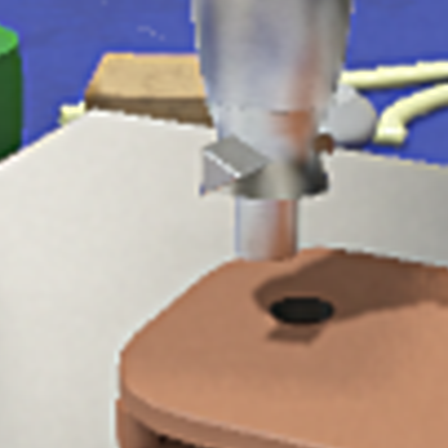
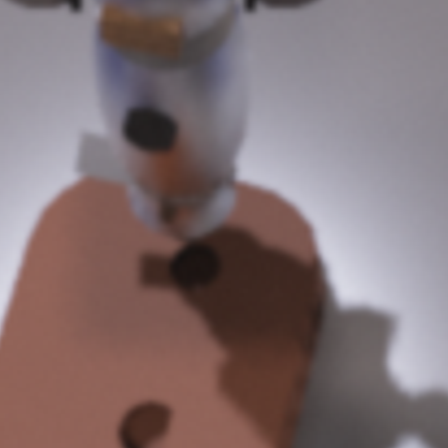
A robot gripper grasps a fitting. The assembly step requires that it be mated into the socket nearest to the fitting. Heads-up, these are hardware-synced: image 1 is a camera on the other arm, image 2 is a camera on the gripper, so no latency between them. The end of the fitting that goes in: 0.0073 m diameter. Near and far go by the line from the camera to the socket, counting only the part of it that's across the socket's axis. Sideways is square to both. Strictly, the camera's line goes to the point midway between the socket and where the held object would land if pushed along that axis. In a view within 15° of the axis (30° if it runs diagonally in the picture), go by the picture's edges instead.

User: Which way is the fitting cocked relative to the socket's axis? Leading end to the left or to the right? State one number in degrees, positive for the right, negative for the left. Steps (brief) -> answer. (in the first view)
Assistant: Leading end at (265,253)
20 mm back along its center line: (270,78)
If it were straight, that would be at (265,85)
The difference has a component of 5.3 px to the right
At about 9.13 px/mm, that's 5.3 / 9.13 = 0.6 mm
Its top leans asin(0.6 / 20) = 2° that way, so its leading end points to the left
Final answer: -2

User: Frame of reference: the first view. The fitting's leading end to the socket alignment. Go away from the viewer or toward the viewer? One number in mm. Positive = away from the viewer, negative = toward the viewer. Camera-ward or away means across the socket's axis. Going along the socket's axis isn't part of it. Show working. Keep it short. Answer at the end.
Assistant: The first view: leading end at (265,253), socket at (301,310)
The second view: leading end at (184,218), socket at (194,266)
Let g be the gap along the axis, d the offset away from the first view's camera, and s the offset to the right in the first view
s ≈ -4.0 mm
In the first view it looks 6.4 mm out along the axis: 0.9 g + 0.44 d = 6.4
In the second view it looks 1.2 mm across the axis (right is positive): 0.99 d - 0.17 s = 1.2
Solving: g = 6.9 mm, d = 0.5 mm
Final answer: -0.5

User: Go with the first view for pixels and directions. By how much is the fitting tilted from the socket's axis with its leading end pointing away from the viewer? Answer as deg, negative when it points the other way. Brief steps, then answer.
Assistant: If it were straight, the fitting would be seen about 66° from end-on
It's seen about 74° from end-on
Its top leans 74 - 66 = 8° away from the viewer, so its leading end points toward the viewer
Final answer: -8
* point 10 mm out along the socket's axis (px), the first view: (301,229)
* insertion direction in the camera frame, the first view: [-0.01, 0.94, 0.34]
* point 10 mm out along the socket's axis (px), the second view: (181,234)
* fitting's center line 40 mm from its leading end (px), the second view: (169,35)
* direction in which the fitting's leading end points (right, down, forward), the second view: [0.00, 0.26, 0.96]
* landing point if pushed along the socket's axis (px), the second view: (193,241)
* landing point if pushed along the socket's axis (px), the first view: (266,308)

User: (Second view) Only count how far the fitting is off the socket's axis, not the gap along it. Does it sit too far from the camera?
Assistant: Yes.

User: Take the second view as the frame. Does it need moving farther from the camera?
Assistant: No.
